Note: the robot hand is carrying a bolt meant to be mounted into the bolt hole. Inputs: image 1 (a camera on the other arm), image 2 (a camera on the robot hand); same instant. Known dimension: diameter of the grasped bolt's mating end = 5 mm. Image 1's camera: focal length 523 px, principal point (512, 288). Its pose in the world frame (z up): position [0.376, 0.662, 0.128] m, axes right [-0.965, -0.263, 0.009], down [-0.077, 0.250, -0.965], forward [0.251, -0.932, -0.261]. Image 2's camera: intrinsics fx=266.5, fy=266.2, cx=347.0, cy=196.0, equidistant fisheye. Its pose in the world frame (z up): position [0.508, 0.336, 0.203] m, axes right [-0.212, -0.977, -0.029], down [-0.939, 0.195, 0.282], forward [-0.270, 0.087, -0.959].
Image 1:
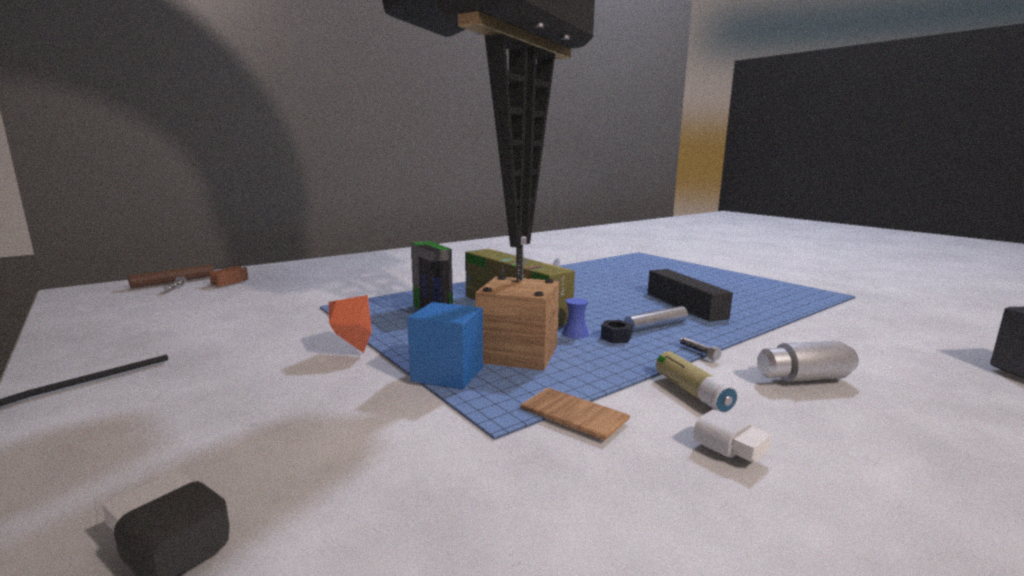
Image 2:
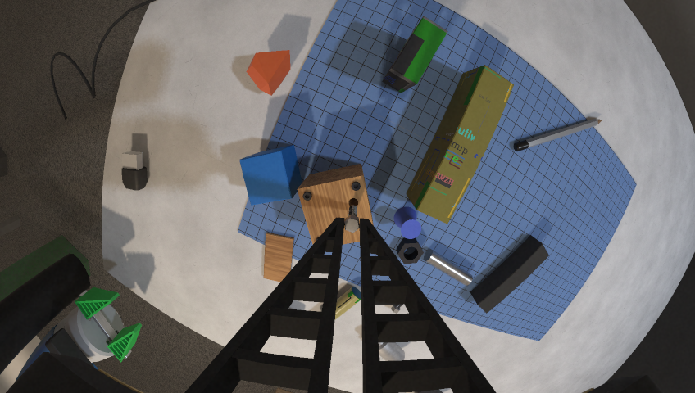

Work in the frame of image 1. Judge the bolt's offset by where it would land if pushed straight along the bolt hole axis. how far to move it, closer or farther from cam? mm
farther, 1.7 mm

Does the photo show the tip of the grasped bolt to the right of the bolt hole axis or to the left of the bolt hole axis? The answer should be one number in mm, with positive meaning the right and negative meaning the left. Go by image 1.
2.8

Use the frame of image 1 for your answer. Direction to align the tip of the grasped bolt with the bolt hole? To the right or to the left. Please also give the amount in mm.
Left, 2.8 mm

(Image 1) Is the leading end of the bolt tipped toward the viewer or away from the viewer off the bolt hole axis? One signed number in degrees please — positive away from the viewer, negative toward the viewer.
0
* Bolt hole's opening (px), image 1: (515, 281)
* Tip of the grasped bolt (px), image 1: (519, 280)
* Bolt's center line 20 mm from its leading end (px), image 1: (519, 249)
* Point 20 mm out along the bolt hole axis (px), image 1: (515, 250)
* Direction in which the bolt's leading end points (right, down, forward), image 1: [0.01, 0.96, 0.27]
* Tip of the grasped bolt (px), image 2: (353, 208)
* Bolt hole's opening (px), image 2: (353, 202)
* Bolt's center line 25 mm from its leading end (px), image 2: (351, 223)
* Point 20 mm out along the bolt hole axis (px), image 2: (353, 213)
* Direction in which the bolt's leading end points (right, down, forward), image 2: [0.04, -0.27, 0.96]
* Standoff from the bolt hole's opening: 1.4 mm
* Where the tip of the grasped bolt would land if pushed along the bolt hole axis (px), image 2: (353, 207)
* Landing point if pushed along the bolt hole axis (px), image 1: (519, 282)

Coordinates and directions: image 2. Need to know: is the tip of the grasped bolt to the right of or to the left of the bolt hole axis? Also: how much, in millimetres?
Left, 0.1 mm
